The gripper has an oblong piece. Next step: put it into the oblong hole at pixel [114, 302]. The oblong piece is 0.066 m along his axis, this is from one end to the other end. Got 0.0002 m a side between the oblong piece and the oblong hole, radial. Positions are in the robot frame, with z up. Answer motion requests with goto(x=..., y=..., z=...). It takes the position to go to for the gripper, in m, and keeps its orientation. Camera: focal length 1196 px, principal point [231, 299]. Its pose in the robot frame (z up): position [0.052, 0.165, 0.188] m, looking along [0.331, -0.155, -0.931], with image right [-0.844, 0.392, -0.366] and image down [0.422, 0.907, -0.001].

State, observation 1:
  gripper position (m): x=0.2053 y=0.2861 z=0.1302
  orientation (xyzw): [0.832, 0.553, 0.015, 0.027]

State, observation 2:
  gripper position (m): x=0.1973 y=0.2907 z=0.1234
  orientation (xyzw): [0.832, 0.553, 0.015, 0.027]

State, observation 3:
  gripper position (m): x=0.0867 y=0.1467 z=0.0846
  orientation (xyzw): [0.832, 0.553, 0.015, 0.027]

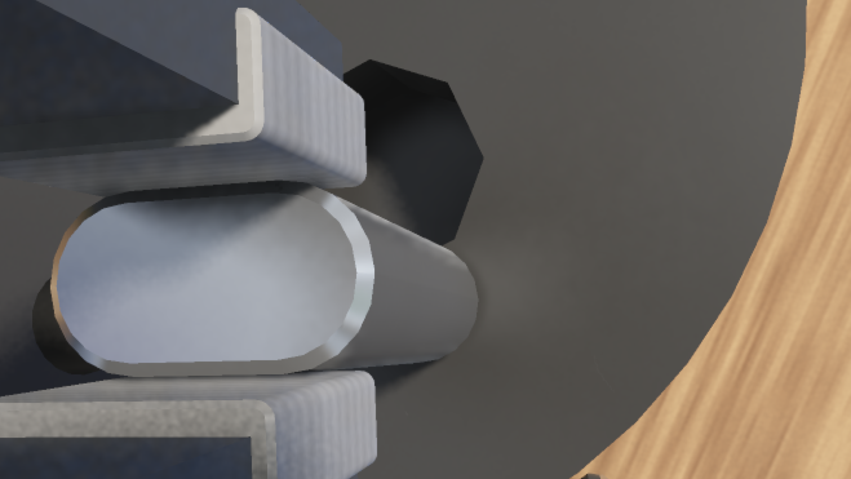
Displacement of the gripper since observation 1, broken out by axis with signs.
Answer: x=-0.1186 y=-0.1394 z=-0.0456
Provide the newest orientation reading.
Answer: [0.832, 0.553, 0.015, 0.027]
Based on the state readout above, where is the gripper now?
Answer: x=0.0867 y=0.1467 z=0.0846
